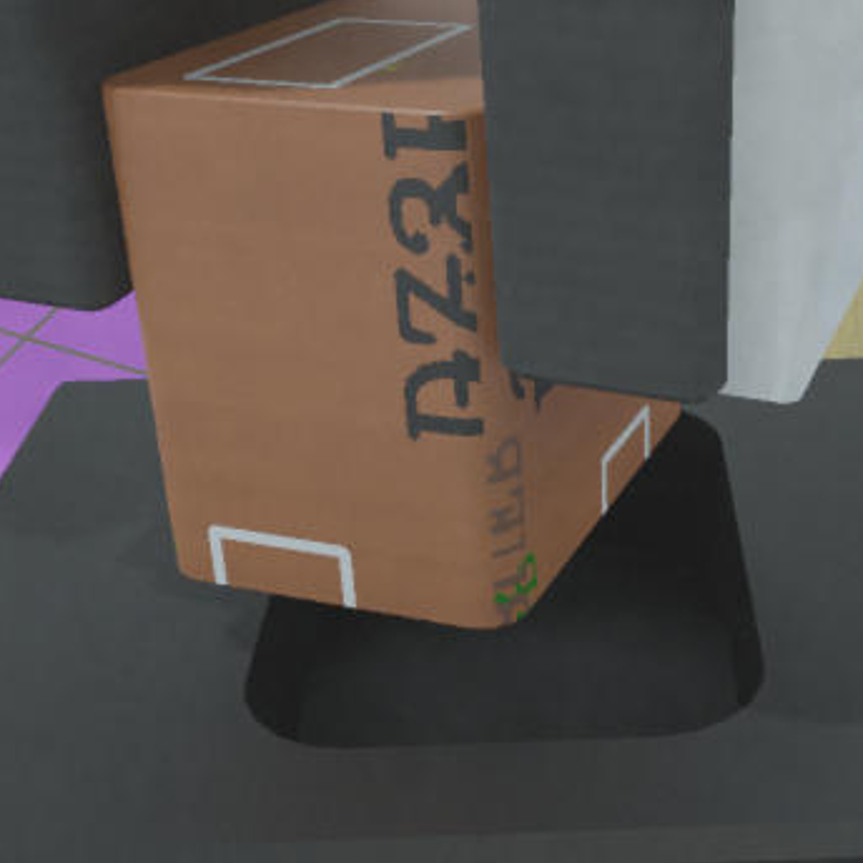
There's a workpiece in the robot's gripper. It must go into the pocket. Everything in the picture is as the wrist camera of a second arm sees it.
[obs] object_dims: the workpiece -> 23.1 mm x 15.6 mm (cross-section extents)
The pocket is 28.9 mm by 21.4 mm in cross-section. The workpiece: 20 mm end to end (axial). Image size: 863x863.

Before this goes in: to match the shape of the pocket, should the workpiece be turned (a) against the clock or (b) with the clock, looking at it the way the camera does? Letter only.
a
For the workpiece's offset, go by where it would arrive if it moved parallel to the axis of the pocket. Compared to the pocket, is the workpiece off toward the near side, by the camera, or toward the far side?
Toward the far side, 0.6 mm.
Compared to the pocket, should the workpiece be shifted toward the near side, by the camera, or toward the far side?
Toward the near side, 0.6 mm.
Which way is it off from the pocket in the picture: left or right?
Left
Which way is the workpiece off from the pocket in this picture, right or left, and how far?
Left, 2.6 mm
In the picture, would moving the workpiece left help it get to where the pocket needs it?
No
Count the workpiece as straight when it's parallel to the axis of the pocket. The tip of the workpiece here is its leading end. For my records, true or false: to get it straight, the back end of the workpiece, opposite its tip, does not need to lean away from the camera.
True
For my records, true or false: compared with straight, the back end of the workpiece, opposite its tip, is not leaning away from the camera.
False
